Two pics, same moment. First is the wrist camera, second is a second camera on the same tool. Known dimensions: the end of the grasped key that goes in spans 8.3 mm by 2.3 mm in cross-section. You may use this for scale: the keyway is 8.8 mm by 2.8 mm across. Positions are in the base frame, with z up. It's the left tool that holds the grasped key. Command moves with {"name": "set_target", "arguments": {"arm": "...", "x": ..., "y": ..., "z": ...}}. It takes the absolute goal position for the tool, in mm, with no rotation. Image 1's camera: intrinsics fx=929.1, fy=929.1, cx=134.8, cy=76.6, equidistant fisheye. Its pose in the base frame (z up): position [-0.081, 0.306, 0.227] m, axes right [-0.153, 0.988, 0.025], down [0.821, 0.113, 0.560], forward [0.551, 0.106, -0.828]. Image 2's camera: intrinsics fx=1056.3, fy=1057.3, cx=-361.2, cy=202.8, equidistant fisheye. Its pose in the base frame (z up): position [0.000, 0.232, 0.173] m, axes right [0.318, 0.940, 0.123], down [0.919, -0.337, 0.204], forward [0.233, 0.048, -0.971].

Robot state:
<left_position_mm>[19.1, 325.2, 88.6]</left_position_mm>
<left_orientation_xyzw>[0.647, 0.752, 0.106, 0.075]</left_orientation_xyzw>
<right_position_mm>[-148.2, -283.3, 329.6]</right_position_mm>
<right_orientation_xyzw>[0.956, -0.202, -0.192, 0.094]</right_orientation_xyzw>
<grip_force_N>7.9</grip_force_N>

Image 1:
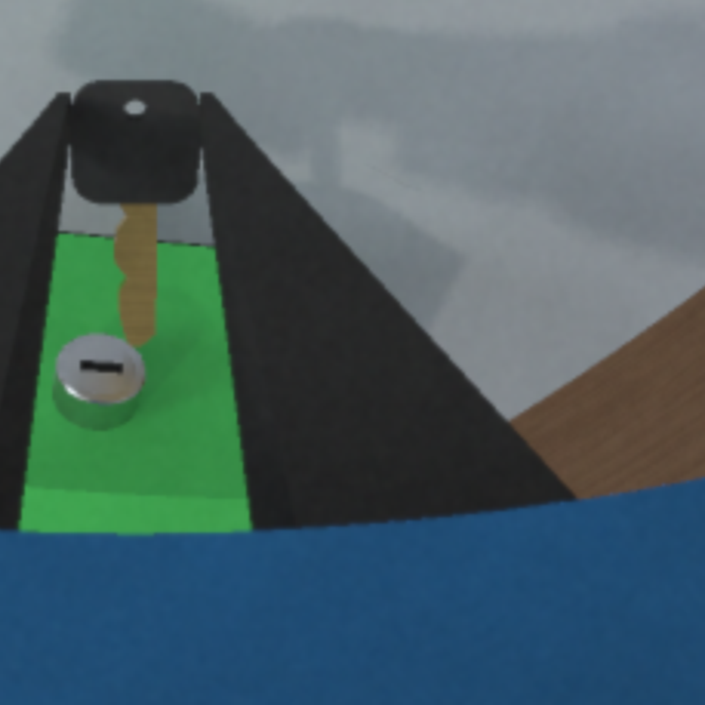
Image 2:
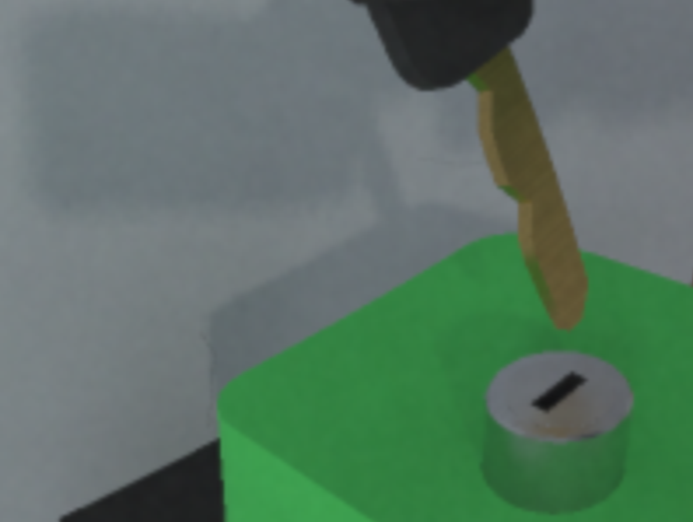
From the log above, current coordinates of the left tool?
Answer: [19.1, 325.2, 88.6]
